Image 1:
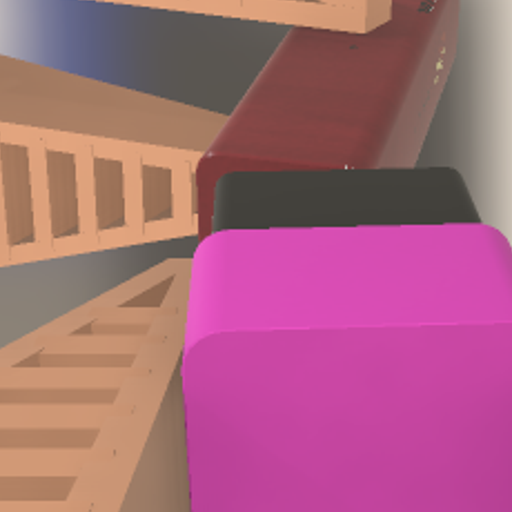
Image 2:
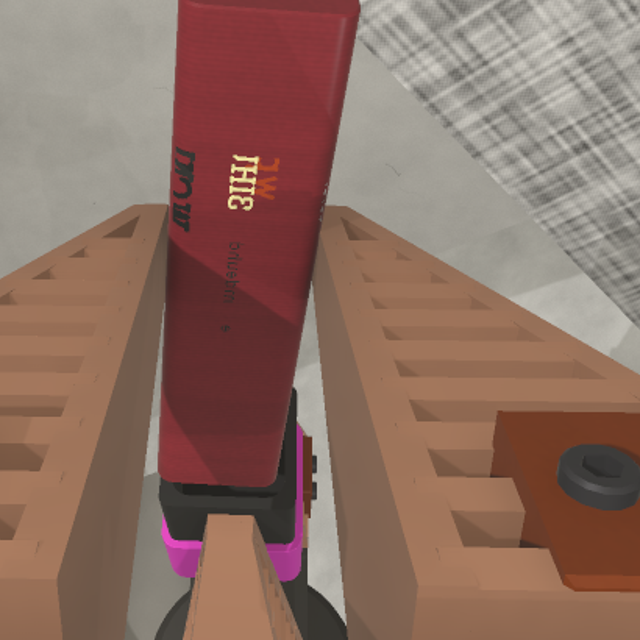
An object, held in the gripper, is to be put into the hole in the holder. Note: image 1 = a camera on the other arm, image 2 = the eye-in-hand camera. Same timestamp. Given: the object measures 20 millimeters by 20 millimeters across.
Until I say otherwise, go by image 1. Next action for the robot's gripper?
Swing the object's rear end 15 degrees left and 5 degrees away from the camera, pivoting on its leading end. Roll it 2 degrees clockwise, as seen from its rear end. Shift the object 6.1 mm right and 0.6 mm towards the camera. Then push it straight in.
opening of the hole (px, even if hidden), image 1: x=340, y=284
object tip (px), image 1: x=280, y=238
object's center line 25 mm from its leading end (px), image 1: x=326, y=149
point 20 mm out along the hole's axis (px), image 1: x=330, y=216
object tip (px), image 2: x=217, y=437
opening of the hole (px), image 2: x=229, y=443
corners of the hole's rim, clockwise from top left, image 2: x=179, y=392, x=285, y=394, x=284, y=498, x=170, y=494
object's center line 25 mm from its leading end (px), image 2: x=229, y=335
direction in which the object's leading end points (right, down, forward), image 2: [-0.07, 0.75, 0.65]
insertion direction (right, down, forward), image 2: [0.06, 0.56, 0.82]
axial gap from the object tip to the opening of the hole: 16.1 mm
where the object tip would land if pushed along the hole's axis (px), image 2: x=222, y=473
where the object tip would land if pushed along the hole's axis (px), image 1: x=283, y=295
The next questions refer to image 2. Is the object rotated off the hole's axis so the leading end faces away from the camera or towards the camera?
towards
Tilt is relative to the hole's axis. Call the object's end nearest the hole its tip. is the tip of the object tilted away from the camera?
no
